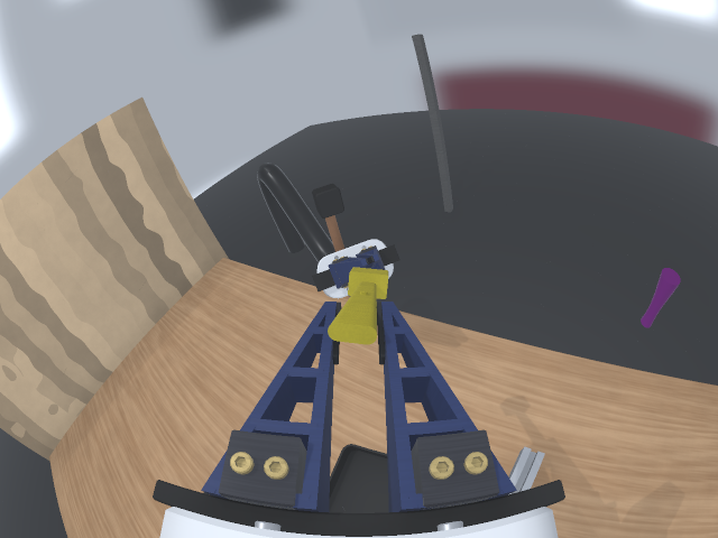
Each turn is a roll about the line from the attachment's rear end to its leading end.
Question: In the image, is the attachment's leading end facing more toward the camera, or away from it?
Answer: away
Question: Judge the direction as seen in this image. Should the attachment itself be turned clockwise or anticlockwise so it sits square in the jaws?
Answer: anticlockwise
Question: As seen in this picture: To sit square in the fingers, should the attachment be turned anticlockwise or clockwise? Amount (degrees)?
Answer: anticlockwise, 5 deg
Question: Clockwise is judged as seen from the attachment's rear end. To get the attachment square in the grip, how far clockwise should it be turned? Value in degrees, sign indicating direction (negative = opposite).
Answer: -5
